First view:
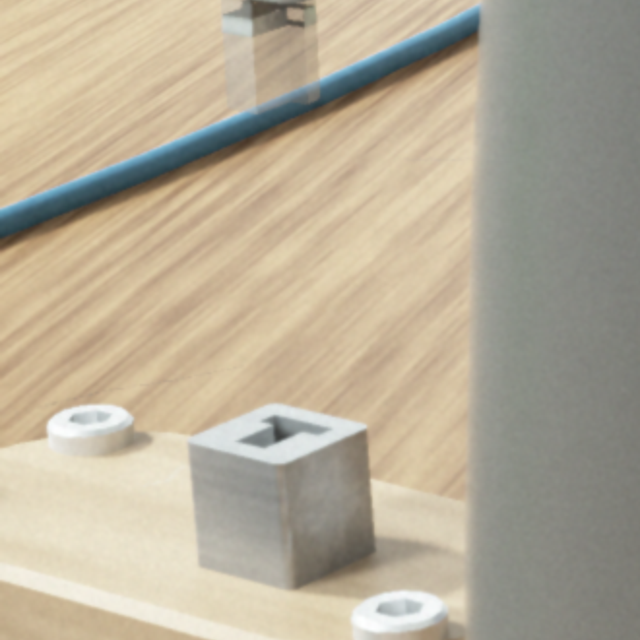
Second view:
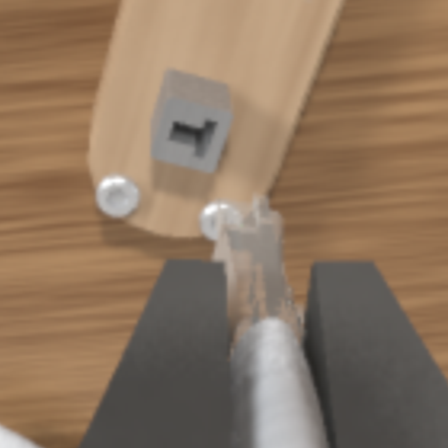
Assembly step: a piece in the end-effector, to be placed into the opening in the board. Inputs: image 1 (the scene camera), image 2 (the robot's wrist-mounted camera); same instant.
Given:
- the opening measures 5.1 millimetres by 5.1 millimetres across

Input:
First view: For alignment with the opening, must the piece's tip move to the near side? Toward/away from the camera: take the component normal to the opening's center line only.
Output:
yes
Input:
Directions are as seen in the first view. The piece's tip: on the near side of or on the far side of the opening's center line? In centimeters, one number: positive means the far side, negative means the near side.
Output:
0.5
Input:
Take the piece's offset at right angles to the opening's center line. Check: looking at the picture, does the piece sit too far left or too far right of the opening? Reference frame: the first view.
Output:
Too far right
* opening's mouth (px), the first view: (277, 433)
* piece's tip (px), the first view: (265, 103)
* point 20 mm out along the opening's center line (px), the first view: (251, 128)
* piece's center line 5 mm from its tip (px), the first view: (261, 25)
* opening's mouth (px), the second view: (191, 135)
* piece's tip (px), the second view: (239, 210)
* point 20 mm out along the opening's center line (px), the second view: (197, 219)
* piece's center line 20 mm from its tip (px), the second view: (256, 325)
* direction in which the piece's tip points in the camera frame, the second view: [-0.04, -0.64, 0.77]
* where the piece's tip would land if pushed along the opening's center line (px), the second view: (228, 126)
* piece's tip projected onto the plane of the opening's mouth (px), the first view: (290, 408)
